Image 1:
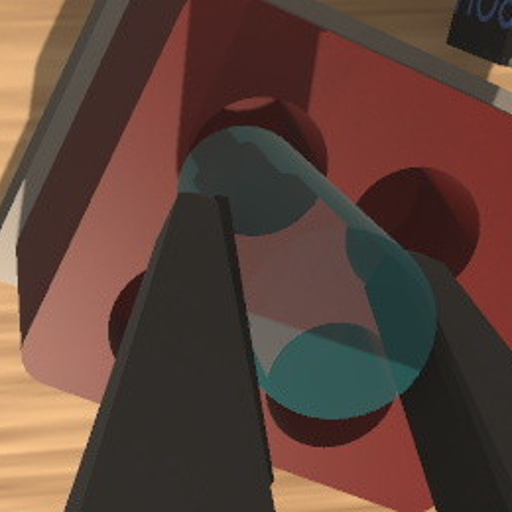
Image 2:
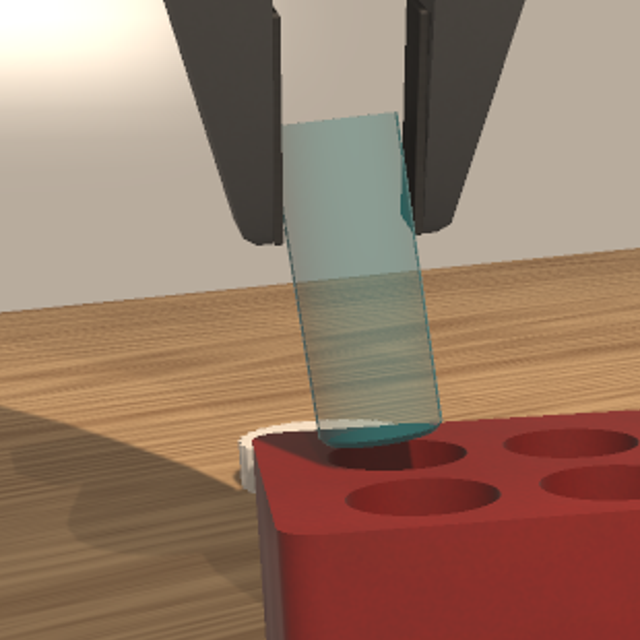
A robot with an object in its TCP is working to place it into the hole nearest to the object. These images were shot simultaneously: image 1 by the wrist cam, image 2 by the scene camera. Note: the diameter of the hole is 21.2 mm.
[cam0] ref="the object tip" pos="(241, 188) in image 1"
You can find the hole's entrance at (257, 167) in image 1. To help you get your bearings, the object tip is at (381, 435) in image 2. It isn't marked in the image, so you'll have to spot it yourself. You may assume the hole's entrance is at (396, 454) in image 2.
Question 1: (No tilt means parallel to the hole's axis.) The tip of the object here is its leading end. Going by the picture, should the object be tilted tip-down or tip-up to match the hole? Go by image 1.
tip-up
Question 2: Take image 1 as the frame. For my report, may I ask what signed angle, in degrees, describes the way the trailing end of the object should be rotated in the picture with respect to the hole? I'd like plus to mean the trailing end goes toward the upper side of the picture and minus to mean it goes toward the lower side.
-4°
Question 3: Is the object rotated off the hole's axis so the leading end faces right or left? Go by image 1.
Right
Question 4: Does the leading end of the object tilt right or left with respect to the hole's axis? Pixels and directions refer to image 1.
Right
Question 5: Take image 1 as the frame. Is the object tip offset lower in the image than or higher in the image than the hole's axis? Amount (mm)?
Lower, 1.6 mm
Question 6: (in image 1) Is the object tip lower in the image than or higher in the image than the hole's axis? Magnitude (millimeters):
Lower, 1.6 mm
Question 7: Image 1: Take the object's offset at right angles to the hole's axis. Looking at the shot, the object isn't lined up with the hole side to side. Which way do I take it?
Right
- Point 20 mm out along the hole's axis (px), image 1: (302, 219)
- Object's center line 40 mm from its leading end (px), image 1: (319, 298)
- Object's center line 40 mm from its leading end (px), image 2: (339, 162)
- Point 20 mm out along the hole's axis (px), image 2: (390, 322)
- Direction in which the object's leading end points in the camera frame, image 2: [0.11, 0.96, 0.24]
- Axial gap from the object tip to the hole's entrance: 3.8 mm
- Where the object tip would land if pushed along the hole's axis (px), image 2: (383, 459)
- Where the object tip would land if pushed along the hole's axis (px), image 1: (234, 179)
